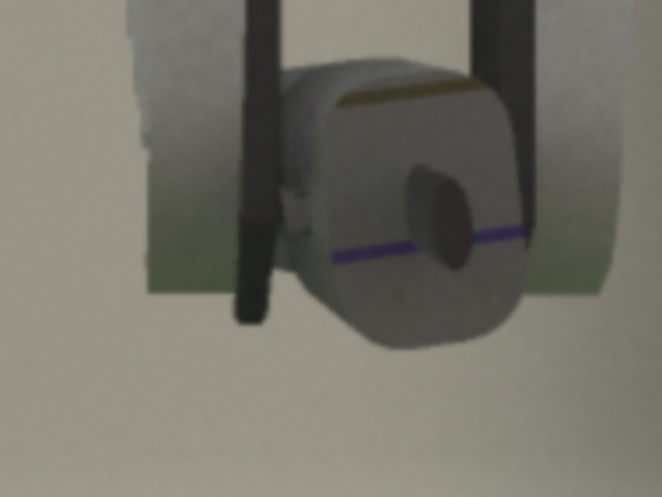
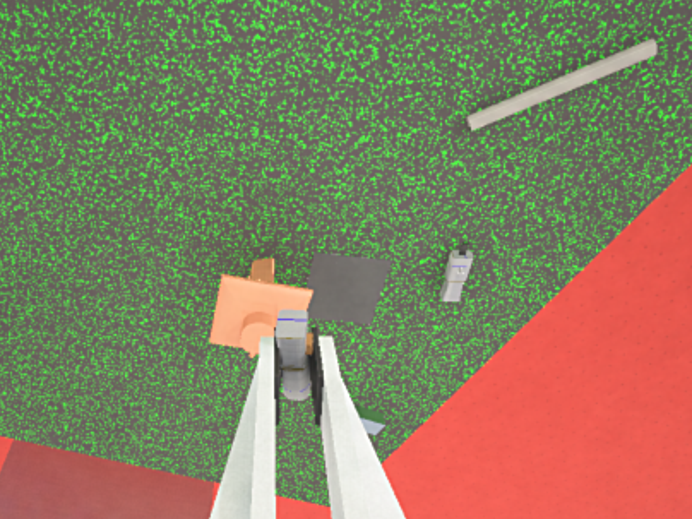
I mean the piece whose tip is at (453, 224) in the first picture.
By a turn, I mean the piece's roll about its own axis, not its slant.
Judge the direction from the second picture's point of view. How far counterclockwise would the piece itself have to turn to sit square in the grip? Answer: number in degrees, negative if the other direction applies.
8

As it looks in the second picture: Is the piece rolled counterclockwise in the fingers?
no

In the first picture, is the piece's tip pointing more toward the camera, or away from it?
toward

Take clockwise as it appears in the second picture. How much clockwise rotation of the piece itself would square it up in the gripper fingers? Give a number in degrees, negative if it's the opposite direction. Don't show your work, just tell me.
-8

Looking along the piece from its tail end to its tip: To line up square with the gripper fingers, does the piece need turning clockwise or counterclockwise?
counterclockwise
